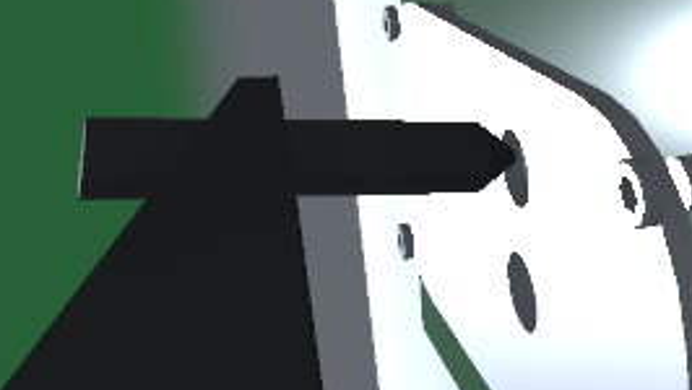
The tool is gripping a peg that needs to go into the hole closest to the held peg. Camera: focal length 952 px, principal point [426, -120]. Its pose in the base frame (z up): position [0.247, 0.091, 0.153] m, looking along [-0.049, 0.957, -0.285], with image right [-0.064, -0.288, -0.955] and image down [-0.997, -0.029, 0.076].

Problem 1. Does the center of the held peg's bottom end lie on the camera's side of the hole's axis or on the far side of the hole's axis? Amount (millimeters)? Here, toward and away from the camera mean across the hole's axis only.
1 mm to the camera's side
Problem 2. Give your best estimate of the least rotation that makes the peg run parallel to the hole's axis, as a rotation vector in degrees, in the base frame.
[-4, -10, 0]
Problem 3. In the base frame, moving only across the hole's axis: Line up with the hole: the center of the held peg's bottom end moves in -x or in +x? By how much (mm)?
2 mm -x
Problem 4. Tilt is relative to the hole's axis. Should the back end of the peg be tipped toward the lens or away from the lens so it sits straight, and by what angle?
Away from the lens, 6.9°
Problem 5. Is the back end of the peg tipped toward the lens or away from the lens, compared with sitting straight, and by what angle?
Toward the lens, 6.9°
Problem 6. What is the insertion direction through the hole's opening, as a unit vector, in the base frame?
[0.00, 0.00, -1.00]
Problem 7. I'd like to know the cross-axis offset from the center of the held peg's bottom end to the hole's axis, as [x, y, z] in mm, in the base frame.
[-1.7, 0.6, 0.0]
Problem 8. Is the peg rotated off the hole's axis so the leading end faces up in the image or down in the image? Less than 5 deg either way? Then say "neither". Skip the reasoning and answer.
Down
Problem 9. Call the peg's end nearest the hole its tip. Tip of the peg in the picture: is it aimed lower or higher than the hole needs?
lower
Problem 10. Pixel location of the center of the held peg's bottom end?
[513, 156]
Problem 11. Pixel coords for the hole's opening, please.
[514, 168]
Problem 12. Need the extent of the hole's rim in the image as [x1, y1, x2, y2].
[500, 128, 529, 208]
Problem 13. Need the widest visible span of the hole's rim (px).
81
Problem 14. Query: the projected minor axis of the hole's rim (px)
26
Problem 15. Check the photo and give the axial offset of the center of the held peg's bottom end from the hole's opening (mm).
0
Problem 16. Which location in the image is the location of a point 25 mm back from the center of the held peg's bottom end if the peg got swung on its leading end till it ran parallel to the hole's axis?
[317, 189]
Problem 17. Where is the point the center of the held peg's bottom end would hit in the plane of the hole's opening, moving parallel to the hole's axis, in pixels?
[515, 156]
